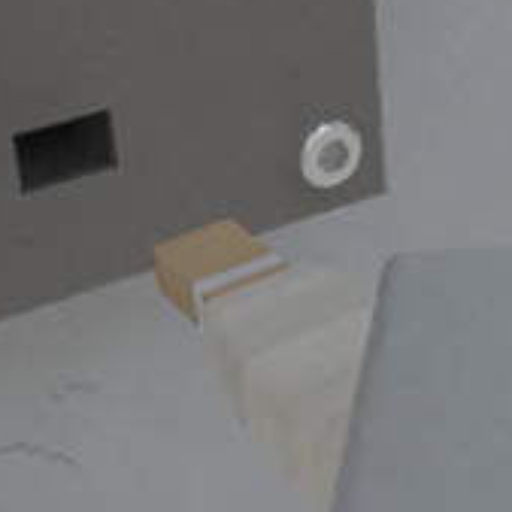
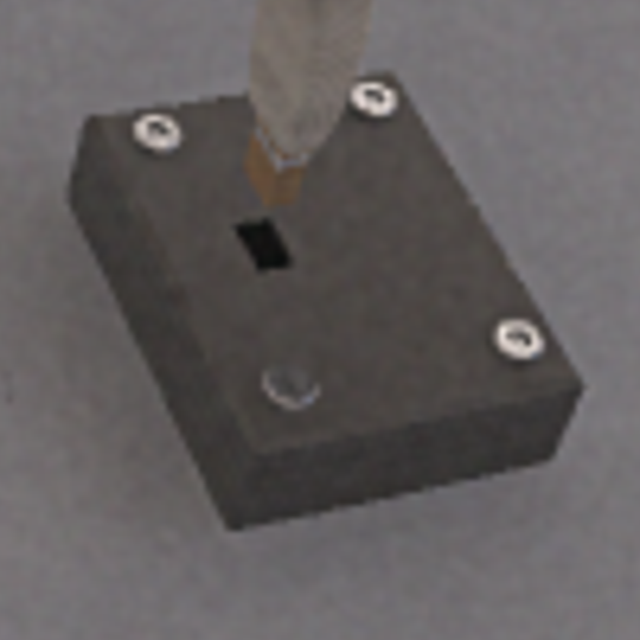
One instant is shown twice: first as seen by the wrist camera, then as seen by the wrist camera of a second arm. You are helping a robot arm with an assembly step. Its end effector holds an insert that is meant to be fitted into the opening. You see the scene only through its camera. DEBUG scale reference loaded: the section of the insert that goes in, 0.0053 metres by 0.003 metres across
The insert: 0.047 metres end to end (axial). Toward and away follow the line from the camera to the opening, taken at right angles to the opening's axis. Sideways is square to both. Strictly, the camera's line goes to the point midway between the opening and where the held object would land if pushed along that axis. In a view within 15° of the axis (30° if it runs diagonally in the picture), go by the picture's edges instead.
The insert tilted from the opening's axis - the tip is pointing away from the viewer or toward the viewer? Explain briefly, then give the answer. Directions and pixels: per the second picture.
If it were straight, the insert would be seen about 47° from end-on
It's seen about 45° from end-on
Its tail end leans 47 - 45 = 2° toward the viewer, so its tip points away from the viewer
Final answer: away
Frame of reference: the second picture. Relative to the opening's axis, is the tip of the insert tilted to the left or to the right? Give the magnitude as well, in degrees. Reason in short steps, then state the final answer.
Tip at [268, 187]
20 mm back along its center line: [309, 32]
If it were straight, that would be at [316, 29]
The difference has a component of 5.7 px to the left
At about 11.21 px/mm, that's 5.7 / 11.21 = 0.5 mm
Its tail end leans asin(0.5 / 20) = 1° that way, so its tip points to the right
Final answer: 1° right
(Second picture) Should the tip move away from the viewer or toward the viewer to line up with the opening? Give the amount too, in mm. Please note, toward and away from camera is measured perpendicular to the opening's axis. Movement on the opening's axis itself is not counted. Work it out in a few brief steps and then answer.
The second picture: tip at [268, 187], opening at [264, 244]
The first picture: tip at [191, 251], opening at [66, 151]
Let g be the gap along the axis, d the offset away from the second picture's camera, and s the offset to the right in the second picture
s ≈ -1.2 mm
In the second picture it looks 5.2 mm out along the axis: 0.72 g + 0.7 d = 5.2
In the first picture it looks 9.5 mm out along the axis: 0.51 g - 0.82 d - 0.26 s = 9.5
Solving: g = 11.3 mm, d = -4.2 mm
Final answer: 4.2 mm away
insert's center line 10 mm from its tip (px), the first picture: [273, 322]
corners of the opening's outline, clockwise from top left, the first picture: [16, 138], [106, 113], [113, 163], [25, 189]
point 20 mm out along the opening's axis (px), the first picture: [212, 271]
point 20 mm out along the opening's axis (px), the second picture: [310, 96]
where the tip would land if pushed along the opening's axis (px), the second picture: [243, 269]
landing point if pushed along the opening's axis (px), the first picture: [112, 186]
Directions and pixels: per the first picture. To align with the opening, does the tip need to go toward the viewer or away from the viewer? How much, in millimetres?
4.3 mm toward
